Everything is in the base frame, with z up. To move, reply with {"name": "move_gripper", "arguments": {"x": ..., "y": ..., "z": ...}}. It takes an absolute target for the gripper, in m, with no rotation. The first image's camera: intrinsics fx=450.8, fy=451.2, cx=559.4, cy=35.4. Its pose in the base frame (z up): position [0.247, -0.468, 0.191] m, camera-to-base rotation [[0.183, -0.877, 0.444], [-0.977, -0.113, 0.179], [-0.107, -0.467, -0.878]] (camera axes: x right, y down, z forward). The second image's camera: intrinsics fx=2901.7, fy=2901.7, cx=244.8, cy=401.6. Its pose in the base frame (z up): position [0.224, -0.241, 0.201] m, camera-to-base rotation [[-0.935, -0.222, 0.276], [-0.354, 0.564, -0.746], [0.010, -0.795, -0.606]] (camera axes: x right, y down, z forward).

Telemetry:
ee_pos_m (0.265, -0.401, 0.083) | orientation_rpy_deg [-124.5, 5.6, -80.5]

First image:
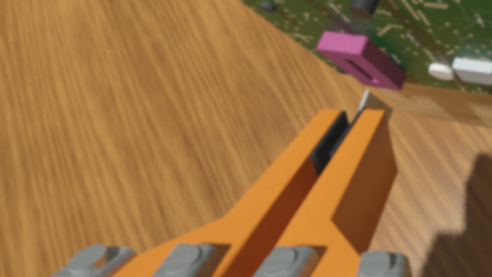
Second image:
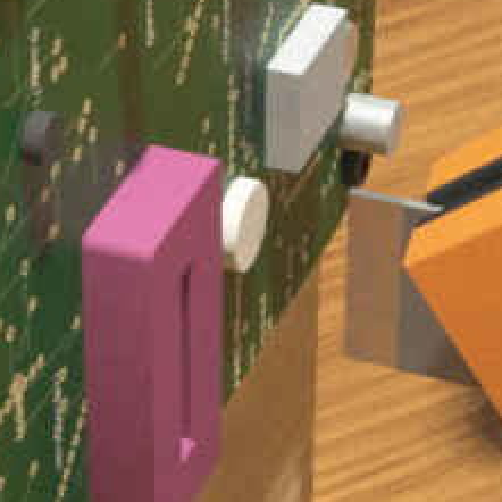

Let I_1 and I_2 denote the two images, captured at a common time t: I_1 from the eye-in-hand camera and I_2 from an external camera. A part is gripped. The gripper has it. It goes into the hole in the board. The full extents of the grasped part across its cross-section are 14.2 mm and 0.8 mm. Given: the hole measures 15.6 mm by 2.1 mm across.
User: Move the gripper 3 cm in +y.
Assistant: {"name": "move_gripper", "arguments": {"x": 0.265, "y": -0.371, "z": 0.083}}
